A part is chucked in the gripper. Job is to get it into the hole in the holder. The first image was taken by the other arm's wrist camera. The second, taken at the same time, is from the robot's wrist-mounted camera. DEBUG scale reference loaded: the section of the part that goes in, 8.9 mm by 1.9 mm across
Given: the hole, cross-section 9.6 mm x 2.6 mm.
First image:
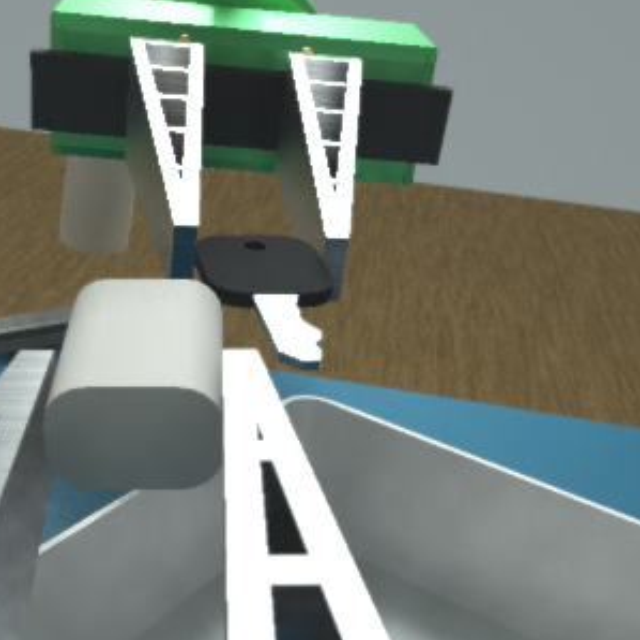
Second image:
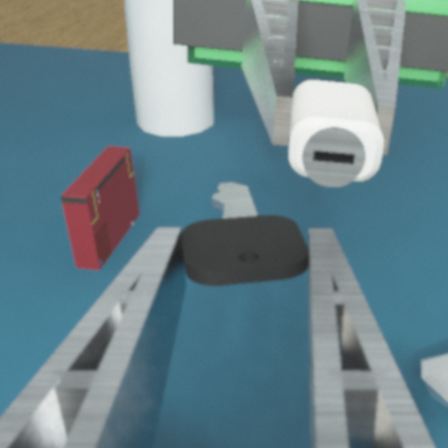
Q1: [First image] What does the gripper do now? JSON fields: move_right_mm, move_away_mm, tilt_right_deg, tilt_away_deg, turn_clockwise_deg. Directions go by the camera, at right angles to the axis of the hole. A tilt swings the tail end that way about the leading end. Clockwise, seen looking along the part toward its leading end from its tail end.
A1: {"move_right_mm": -23.7, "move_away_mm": -9.2, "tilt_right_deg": 11, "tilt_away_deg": 4, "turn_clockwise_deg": 5}
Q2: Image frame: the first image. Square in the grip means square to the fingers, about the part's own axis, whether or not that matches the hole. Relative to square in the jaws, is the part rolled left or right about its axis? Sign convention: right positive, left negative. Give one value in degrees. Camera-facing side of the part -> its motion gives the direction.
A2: 0
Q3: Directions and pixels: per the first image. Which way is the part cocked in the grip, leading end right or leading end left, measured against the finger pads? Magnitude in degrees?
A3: 11° right
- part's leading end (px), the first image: (311, 365)
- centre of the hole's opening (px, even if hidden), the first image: (152, 327)
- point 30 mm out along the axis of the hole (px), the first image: (161, 248)
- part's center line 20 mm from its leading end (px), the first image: (279, 303)
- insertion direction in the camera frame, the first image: [0.00, 0.54, -0.84]
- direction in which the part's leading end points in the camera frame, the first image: [0.19, 0.58, -0.79]
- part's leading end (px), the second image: (226, 186)
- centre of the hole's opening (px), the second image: (333, 157)
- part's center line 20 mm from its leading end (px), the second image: (236, 221)
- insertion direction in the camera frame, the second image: [0.00, -0.53, 0.85]
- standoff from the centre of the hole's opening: 3.4 mm
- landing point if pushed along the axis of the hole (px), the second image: (227, 181)
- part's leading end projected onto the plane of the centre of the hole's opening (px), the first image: (312, 376)
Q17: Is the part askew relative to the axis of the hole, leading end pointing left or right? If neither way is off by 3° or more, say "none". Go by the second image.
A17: left
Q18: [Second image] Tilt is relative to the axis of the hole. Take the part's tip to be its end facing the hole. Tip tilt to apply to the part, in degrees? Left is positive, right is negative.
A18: -11°
